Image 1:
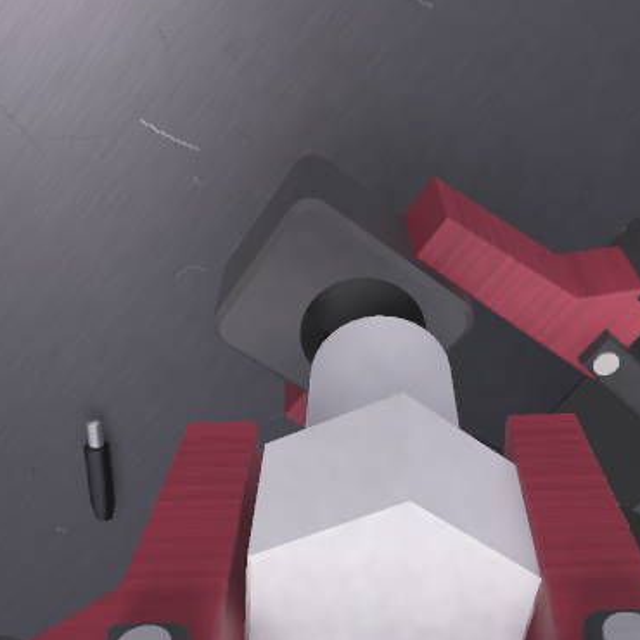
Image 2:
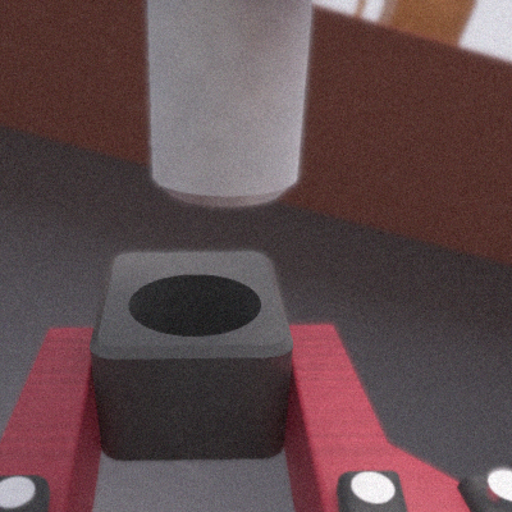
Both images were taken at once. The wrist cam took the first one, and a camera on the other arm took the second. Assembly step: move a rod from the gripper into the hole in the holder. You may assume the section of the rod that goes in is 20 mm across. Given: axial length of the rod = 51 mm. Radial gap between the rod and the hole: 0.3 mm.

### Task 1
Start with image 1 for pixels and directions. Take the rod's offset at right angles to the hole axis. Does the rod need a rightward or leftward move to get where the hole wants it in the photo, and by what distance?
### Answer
Leftward, 2.3 mm
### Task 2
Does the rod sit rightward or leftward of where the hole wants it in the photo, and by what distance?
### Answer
Rightward, 2.3 mm
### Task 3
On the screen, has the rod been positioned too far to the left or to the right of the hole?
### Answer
It has been positioned too far to the right.
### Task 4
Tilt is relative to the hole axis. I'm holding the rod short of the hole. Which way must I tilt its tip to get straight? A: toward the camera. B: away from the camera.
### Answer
A
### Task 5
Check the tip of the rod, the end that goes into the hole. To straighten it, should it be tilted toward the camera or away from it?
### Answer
Toward the camera
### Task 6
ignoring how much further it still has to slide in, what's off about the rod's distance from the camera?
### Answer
it's too close
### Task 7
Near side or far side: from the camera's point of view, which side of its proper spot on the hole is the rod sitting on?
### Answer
Near side
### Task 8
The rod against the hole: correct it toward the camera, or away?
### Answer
away
